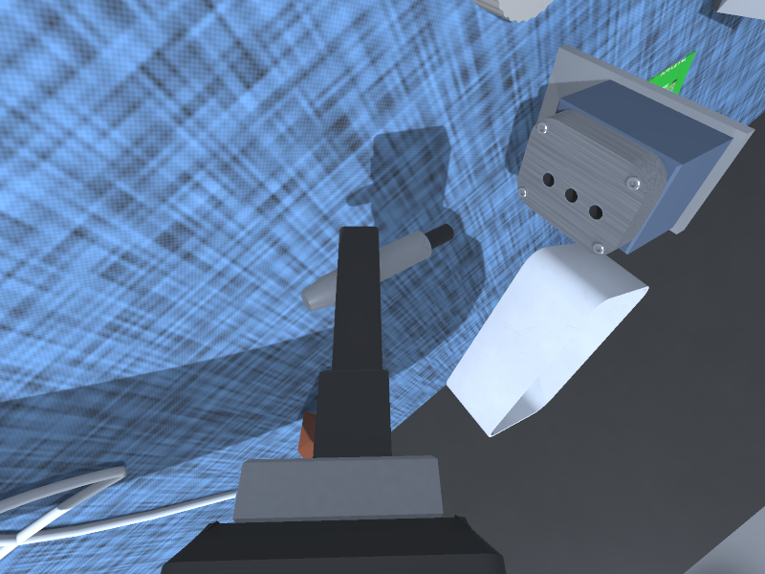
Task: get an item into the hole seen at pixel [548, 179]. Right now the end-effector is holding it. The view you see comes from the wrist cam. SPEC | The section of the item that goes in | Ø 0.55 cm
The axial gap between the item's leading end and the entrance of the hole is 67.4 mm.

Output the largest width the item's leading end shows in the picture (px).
12
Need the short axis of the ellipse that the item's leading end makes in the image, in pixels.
7
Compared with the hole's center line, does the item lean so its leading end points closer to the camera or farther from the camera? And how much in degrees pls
1 degree farther
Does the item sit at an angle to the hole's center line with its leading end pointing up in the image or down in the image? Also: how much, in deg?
1 degree up
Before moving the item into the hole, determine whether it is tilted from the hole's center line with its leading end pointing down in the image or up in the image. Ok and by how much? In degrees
1 degree up
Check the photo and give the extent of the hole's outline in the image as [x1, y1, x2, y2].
[542, 173, 554, 186]
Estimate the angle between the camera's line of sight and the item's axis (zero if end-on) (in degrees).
57
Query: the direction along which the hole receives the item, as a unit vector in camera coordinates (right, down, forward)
[0.84, -0.41, 0.36]
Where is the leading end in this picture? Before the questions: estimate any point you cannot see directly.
(449, 230)
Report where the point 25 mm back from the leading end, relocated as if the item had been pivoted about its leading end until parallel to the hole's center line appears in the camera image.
(383, 261)
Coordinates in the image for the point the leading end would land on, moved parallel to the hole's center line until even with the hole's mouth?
(592, 164)
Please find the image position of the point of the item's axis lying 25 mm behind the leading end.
(385, 262)
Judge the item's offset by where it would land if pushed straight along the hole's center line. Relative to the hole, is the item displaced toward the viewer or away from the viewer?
Toward the viewer
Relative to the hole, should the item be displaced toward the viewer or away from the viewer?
Away from the viewer
